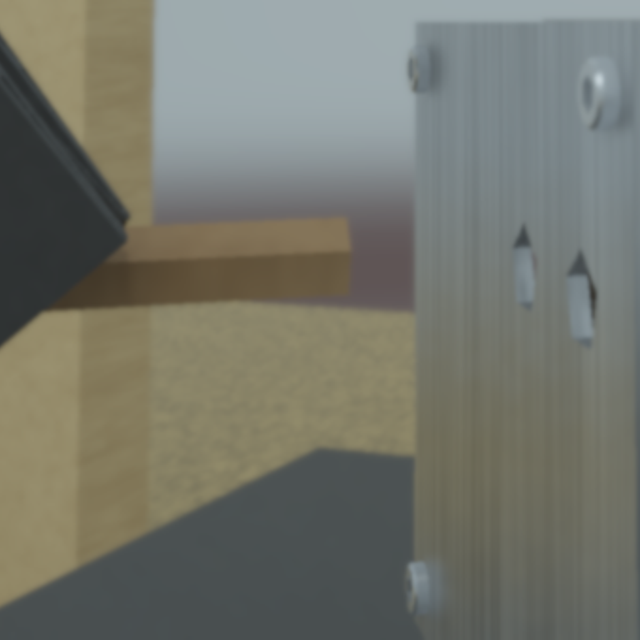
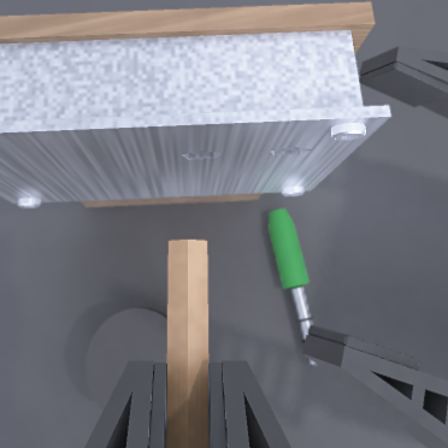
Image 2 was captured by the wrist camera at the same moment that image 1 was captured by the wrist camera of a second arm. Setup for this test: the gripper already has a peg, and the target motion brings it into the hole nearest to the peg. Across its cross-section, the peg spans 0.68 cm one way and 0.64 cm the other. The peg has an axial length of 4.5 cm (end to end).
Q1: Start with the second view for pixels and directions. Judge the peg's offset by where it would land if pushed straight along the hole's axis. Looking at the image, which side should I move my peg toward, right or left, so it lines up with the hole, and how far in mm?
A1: Right, 3.2 mm
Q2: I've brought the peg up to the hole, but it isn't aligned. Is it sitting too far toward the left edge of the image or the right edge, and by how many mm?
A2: The left edge, 3.2 mm
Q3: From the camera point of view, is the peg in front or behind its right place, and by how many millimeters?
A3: In front, 1.5 mm
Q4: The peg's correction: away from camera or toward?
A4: Away from the camera.
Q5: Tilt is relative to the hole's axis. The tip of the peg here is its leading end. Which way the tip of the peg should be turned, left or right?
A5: It should be turned to the left.
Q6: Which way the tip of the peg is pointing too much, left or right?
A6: It points too much to the right.
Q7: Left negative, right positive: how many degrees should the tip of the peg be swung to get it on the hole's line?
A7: -2.4°
